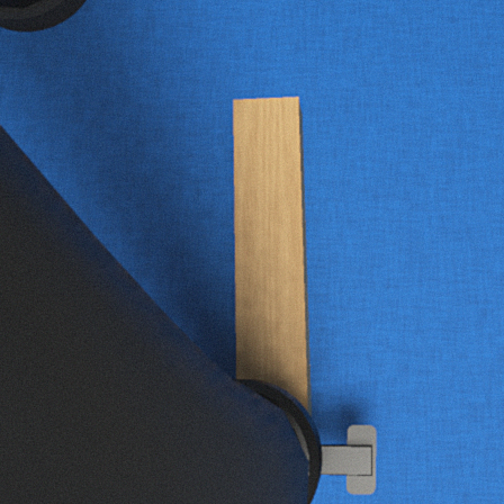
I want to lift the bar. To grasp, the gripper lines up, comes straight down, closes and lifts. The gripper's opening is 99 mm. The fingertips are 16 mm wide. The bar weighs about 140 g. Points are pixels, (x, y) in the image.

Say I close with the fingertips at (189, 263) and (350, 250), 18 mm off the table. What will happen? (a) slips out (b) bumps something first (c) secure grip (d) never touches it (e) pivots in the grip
c
